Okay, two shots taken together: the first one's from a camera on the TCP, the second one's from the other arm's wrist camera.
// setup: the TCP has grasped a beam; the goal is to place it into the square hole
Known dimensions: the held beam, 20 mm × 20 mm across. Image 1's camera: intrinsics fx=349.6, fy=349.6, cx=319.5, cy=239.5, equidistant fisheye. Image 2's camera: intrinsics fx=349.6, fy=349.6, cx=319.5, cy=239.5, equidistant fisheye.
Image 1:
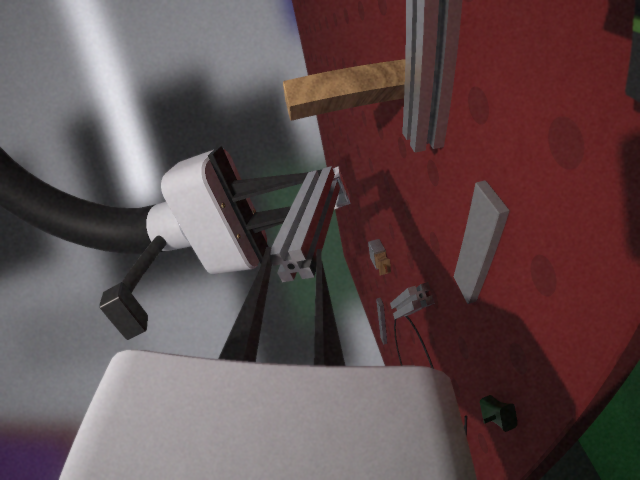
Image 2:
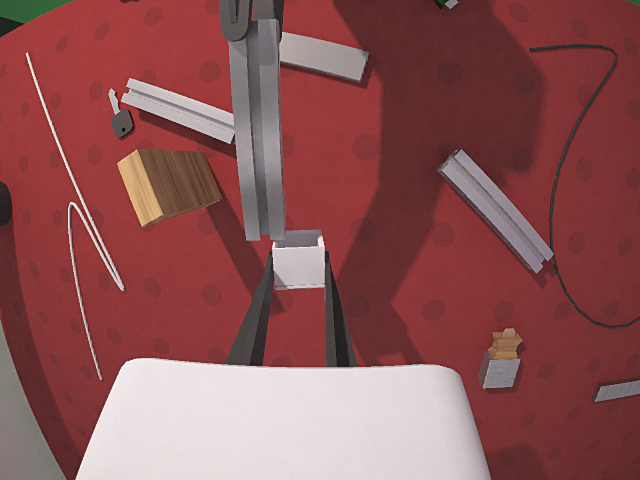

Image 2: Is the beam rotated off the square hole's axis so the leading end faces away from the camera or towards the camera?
away
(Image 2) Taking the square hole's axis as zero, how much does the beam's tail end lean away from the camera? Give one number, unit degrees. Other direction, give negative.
-11
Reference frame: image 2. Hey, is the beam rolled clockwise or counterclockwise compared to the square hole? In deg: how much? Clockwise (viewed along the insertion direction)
clockwise, 2 degrees
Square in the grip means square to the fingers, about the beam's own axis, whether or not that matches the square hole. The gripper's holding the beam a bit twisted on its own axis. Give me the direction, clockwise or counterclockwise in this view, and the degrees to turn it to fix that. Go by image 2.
Clockwise, 23°
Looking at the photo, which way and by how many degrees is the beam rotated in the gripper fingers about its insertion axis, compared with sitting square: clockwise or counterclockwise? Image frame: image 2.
counterclockwise, 23°
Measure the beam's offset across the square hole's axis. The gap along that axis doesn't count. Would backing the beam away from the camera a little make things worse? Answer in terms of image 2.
Yes
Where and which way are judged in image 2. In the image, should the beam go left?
No
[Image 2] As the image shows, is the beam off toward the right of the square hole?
No
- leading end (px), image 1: (324, 180)
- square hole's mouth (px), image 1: (330, 195)
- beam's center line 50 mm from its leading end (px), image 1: (311, 213)
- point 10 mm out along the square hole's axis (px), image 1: (330, 200)
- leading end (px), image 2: (267, 230)
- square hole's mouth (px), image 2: (298, 238)
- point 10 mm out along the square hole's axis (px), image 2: (297, 221)
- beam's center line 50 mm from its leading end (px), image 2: (260, 139)
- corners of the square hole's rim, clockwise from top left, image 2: (278, 232), (316, 231), (319, 245), (277, 247)
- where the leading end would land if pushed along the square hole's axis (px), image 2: (267, 239)
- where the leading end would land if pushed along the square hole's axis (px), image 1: (324, 177)
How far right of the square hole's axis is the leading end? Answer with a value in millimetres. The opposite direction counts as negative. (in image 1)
-4.5
